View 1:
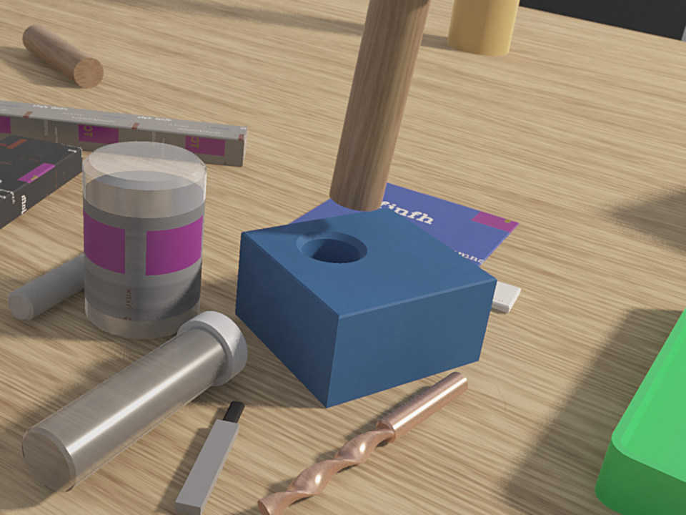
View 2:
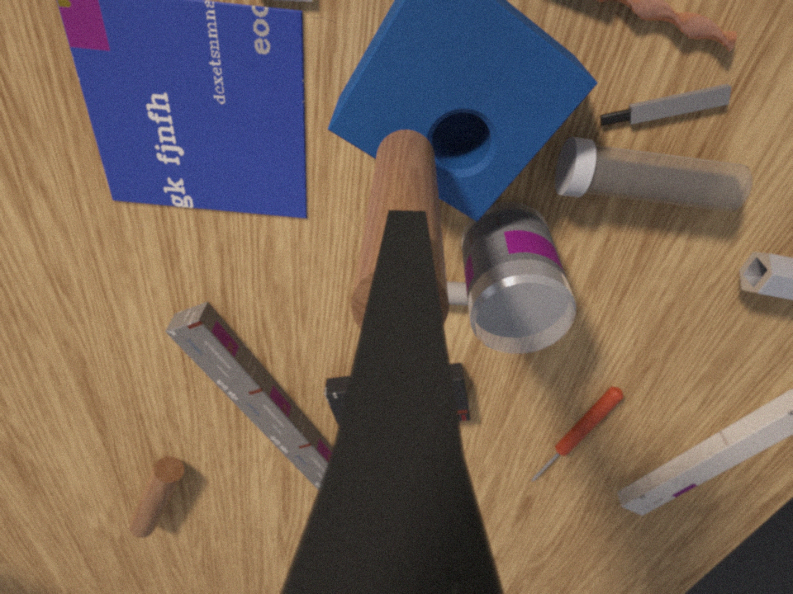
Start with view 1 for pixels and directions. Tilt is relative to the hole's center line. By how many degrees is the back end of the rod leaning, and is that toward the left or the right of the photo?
4°, toward the right.

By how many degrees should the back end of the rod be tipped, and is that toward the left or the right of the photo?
4°, toward the left.

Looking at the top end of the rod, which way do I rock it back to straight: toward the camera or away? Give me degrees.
Away from the camera, 2°

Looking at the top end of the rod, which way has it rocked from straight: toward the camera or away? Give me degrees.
Toward the camera, 2°

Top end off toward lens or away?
toward

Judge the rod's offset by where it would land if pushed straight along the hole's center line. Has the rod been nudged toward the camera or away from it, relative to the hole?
Away from it

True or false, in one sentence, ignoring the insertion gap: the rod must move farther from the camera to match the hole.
False, it must not move farther from the camera.

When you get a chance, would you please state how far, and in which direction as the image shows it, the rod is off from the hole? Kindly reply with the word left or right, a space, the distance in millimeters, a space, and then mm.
right 5.6 mm

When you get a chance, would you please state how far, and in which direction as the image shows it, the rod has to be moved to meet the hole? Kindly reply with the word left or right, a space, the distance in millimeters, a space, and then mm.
left 5.6 mm

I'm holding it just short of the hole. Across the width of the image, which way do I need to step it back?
To the left.
